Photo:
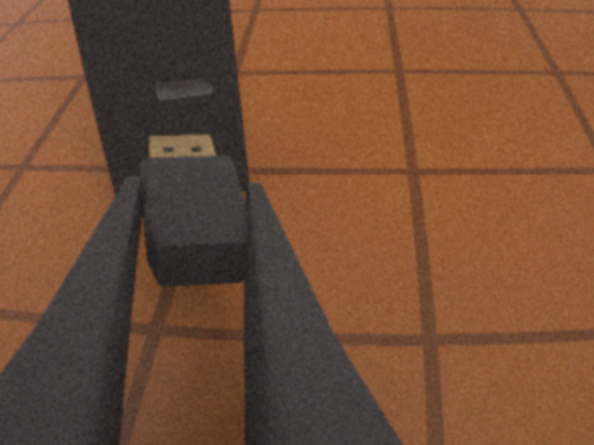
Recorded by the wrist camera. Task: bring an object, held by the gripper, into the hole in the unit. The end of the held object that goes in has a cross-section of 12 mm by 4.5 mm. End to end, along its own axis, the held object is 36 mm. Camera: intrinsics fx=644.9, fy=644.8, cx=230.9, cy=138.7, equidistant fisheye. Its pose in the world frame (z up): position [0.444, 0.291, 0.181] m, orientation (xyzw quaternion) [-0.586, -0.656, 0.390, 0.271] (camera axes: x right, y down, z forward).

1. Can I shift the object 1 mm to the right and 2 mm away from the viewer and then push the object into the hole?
Not yet. That move goes the wrong way. Swing the object's rear end 5 deg to the left and 3 deg away from the viewer, pivoting on its tip. Twist it 10 deg anticlockwise, as seen from its rear end. Move the object 1 mm to the right and 2 mm toward the viewer. Then guide it straight in.
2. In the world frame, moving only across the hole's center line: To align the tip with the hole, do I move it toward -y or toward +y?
+y
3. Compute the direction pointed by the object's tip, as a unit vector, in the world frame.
[-0.94, -0.33, -0.04]
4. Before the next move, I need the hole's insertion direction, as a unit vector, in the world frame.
[-0.97, -0.25, 0.00]
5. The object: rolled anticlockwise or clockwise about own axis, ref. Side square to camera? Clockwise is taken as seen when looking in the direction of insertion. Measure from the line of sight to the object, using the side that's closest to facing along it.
clockwise
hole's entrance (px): [184, 87]
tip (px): [179, 144]
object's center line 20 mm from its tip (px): [190, 203]
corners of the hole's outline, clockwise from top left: [155, 82], [210, 74], [212, 93], [158, 100]
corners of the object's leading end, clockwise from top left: [149, 135], [210, 134], [209, 153], [149, 155]
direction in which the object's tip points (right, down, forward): [-0.16, -0.50, 0.85]
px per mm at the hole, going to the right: 4.5
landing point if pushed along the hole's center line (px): [178, 95]
